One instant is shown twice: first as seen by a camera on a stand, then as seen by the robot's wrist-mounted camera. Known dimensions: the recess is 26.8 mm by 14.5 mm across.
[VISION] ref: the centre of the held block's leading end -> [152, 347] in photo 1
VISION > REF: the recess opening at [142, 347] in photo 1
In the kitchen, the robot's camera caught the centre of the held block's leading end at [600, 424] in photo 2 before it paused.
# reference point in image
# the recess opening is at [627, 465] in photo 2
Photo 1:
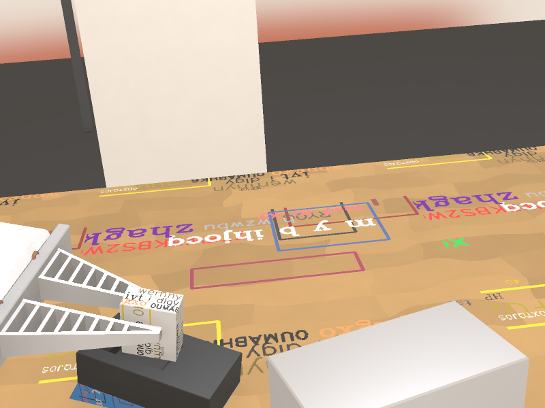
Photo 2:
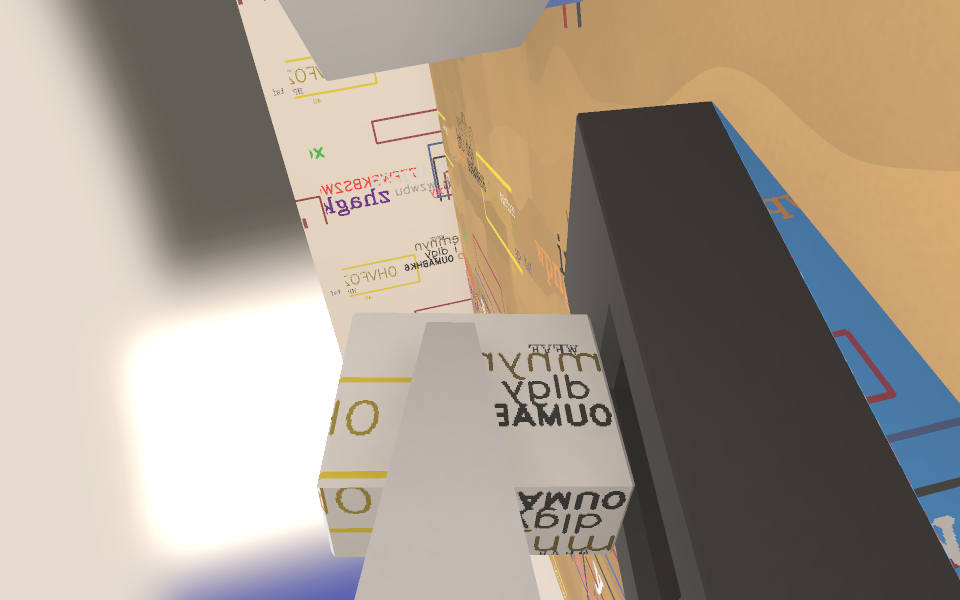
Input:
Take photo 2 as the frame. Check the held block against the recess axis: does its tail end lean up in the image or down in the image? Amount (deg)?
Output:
4° up

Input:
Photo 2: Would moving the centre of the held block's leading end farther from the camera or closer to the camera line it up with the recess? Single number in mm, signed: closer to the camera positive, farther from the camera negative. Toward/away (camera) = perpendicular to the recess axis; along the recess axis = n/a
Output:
2.0

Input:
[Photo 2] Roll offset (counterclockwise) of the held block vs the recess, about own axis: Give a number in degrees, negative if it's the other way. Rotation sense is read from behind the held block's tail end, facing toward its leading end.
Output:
13

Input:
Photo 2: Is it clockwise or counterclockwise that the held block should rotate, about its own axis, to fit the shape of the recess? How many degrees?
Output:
13° clockwise
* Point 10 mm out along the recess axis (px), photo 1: [143, 330]
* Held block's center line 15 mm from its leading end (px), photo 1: [152, 323]
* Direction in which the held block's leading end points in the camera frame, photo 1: [-0.08, 0.83, 0.55]
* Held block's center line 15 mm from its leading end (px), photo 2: [469, 424]
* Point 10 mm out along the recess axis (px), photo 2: [535, 473]
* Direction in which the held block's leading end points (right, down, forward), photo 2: [1.00, 0.01, 0.05]
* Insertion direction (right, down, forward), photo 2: [1.00, -0.09, -0.01]
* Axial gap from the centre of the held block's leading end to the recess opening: 1.9 mm
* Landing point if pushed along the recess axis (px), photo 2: [617, 422]
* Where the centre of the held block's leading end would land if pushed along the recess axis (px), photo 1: [152, 351]
